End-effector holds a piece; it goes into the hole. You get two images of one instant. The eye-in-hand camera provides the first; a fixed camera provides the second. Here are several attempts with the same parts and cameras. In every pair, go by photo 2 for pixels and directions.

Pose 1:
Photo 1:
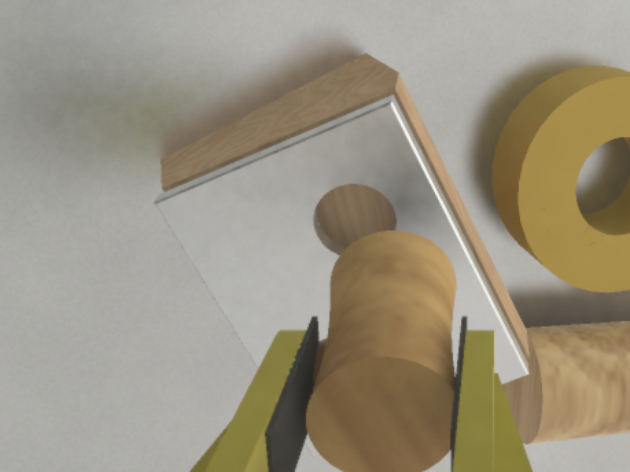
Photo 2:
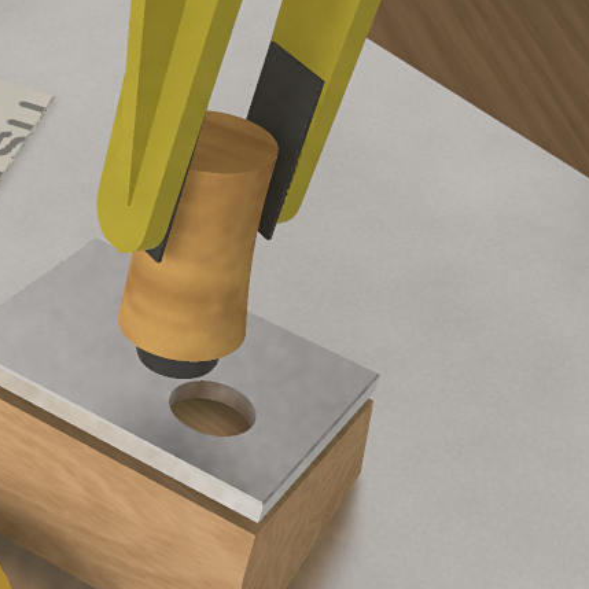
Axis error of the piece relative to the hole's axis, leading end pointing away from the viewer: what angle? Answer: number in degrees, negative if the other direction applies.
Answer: -1
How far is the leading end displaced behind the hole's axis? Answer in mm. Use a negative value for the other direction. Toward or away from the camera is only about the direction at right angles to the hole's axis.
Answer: -3
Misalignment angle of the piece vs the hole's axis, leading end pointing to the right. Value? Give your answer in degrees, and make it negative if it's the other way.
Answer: 4
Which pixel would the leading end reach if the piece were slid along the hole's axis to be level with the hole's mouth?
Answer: (164, 408)
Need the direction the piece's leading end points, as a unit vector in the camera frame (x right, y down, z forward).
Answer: [-0.12, 0.85, 0.51]
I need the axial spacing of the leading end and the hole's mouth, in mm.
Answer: 11 mm

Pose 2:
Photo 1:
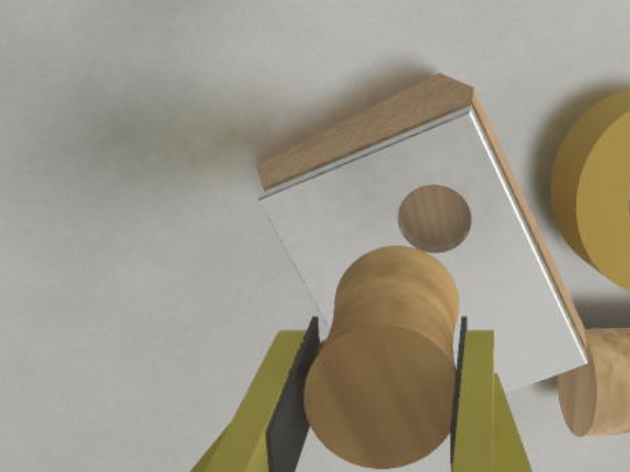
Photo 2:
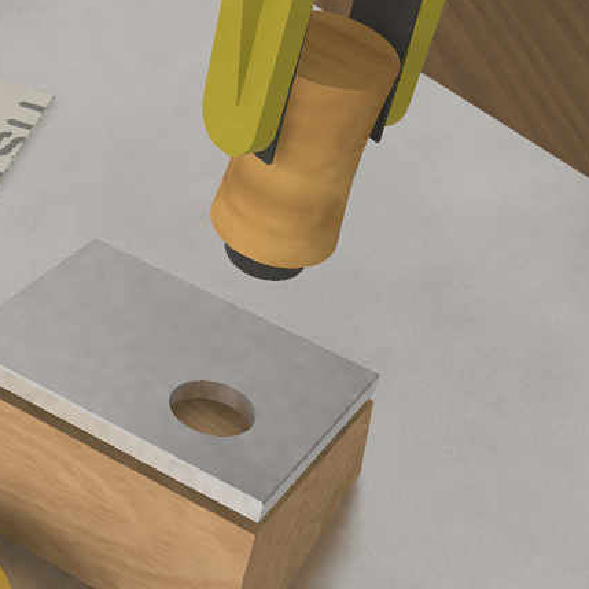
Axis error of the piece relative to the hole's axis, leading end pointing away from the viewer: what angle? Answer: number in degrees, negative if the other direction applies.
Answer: 7
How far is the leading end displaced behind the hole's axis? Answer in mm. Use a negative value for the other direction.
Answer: 4
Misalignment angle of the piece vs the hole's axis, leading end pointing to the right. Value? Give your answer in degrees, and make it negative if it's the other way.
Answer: -2
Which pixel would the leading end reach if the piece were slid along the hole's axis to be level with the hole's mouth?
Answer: (226, 398)
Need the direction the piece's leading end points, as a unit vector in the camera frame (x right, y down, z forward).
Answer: [-0.20, 0.75, 0.62]
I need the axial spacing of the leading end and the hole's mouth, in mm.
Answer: 29 mm

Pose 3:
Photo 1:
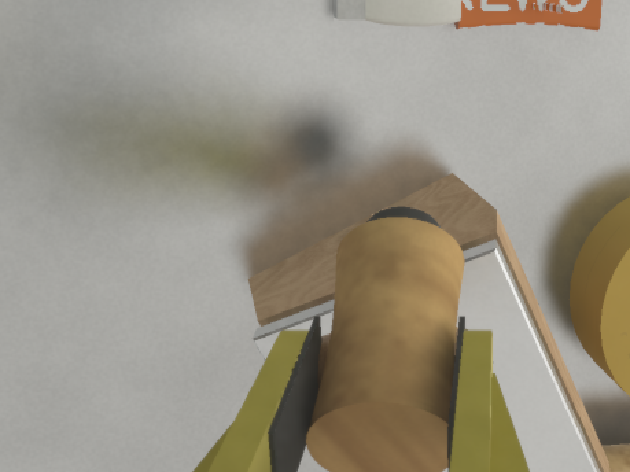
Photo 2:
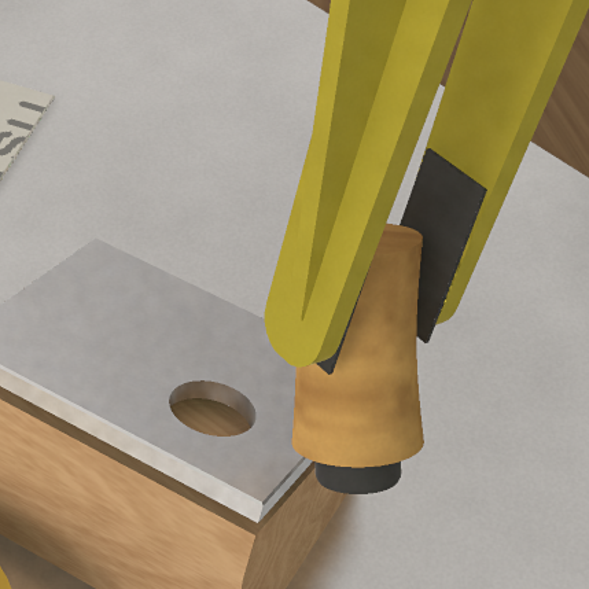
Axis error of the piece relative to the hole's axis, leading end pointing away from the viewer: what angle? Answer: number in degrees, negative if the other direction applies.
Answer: -14
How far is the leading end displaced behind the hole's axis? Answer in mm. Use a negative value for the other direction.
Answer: -11
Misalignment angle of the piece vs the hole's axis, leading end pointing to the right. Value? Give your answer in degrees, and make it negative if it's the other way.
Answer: 17
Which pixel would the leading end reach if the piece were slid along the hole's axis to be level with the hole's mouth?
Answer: (353, 493)
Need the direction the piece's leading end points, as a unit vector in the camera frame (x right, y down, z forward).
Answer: [0.05, 0.96, 0.26]
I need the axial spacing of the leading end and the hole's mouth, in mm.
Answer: 3 mm

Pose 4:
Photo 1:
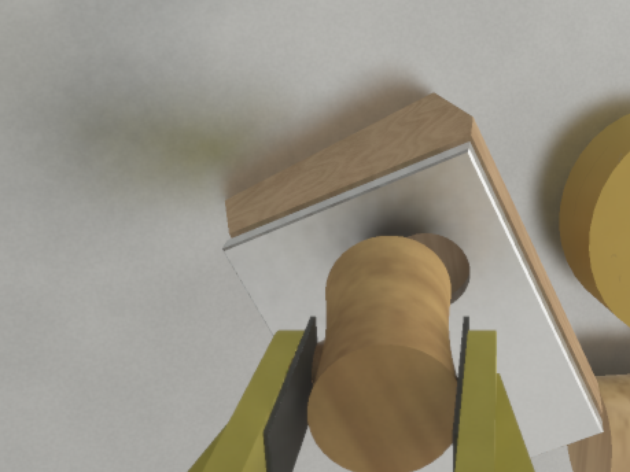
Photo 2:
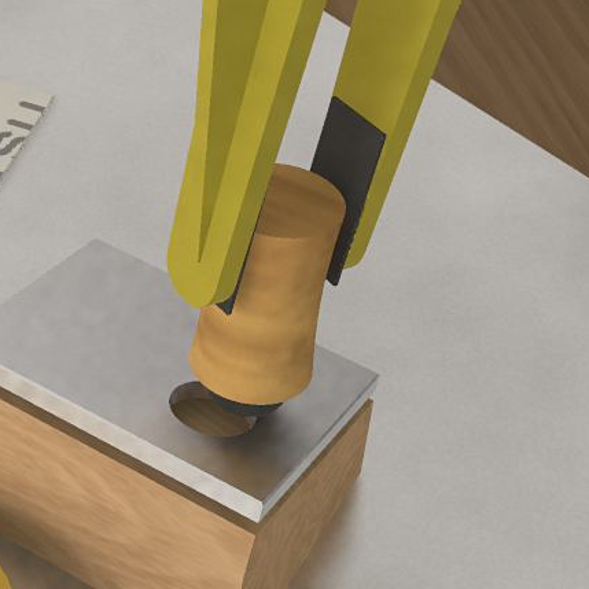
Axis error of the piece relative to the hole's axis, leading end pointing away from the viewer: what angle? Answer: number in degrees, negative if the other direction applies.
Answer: 5
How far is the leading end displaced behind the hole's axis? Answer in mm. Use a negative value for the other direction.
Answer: 4
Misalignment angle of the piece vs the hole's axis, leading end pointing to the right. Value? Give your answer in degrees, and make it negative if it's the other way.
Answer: 4
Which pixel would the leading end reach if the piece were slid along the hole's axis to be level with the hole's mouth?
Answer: (243, 400)
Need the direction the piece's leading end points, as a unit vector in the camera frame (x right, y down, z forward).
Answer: [-0.10, 0.80, 0.59]
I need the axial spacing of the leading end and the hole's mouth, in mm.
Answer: 2 mm

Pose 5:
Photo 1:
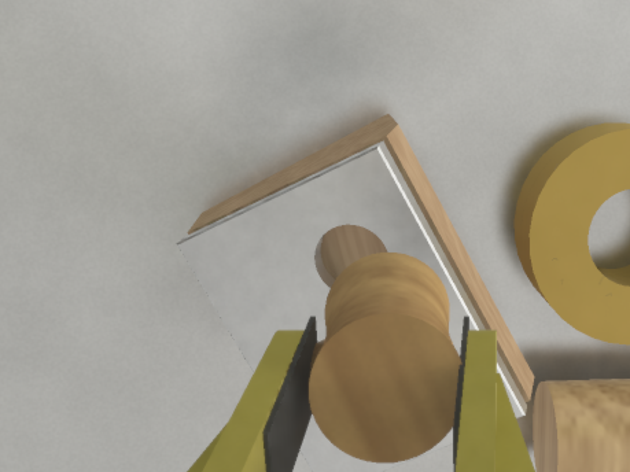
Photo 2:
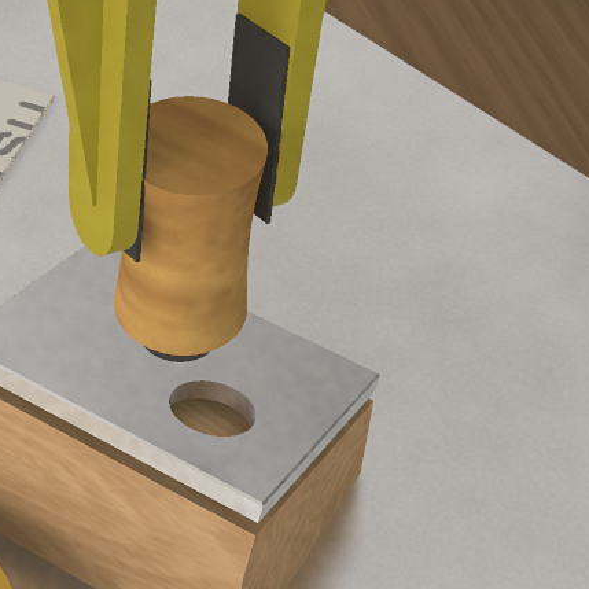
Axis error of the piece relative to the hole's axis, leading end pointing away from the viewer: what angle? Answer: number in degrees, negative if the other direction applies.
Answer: 15
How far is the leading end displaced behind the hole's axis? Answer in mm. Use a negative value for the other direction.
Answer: -8
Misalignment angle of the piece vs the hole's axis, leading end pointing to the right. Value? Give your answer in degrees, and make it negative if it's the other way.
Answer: 5
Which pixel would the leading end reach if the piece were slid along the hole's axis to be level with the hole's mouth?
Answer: (156, 424)
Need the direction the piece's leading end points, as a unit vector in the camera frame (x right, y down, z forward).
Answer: [-0.04, 0.69, 0.72]
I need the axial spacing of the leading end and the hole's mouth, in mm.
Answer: 19 mm

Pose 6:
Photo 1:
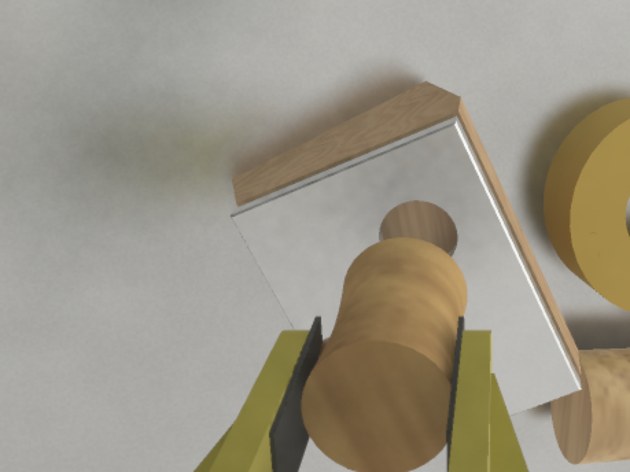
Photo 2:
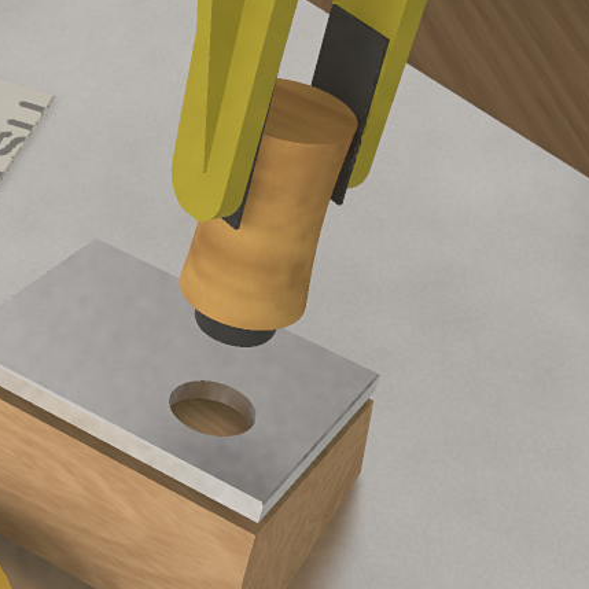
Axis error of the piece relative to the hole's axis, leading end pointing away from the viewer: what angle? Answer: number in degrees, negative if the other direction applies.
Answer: 0
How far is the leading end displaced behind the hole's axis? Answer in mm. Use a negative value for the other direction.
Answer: 0
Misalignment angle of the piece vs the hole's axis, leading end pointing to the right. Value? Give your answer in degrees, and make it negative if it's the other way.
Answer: 0
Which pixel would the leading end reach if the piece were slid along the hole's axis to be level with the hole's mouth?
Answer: (212, 408)
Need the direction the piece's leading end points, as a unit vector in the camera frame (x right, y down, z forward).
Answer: [-0.18, 0.83, 0.53]
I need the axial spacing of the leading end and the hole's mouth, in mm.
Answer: 17 mm
